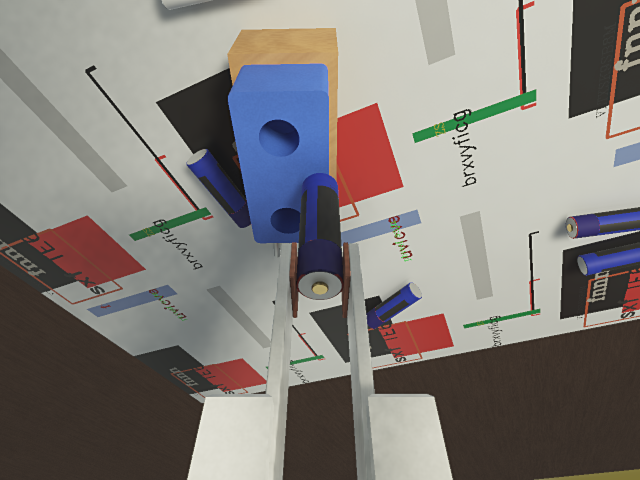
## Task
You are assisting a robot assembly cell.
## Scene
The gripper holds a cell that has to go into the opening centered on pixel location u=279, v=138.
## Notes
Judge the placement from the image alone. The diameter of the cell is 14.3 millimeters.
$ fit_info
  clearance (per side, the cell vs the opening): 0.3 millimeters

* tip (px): [319, 187]
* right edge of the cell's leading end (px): [337, 189]
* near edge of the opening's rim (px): [279, 119]
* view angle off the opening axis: 28.5°
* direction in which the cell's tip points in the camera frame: [0.00, -0.69, 0.73]
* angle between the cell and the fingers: 0.0°
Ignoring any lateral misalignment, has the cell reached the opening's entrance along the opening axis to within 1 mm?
no
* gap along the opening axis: 0.003 m
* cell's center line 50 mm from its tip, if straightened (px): [319, 285]
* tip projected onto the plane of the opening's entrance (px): [320, 183]
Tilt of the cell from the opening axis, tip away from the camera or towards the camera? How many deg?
towards, 0.4°
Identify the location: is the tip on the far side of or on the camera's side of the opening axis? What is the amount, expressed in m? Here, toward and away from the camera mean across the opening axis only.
far side, 0.018 m
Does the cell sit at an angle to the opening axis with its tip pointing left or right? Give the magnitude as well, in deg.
left, 0.2°
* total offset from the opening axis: 0.024 m
